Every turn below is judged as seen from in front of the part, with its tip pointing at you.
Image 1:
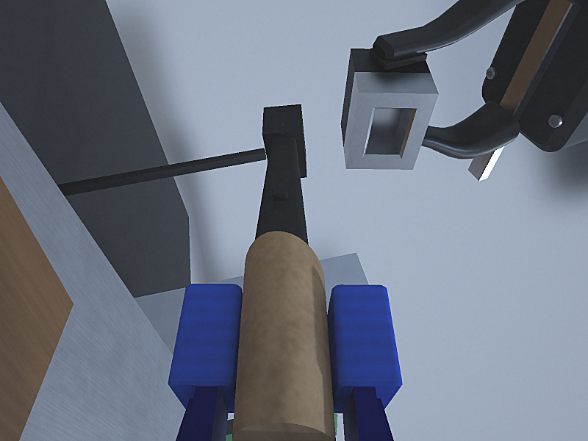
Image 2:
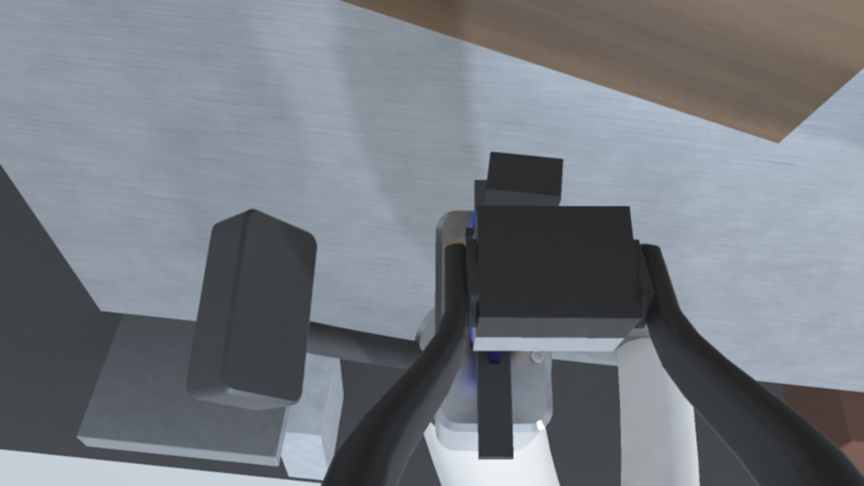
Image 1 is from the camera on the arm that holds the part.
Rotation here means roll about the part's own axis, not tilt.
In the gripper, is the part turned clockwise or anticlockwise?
Clockwise

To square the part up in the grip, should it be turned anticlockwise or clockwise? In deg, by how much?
7° anticlockwise
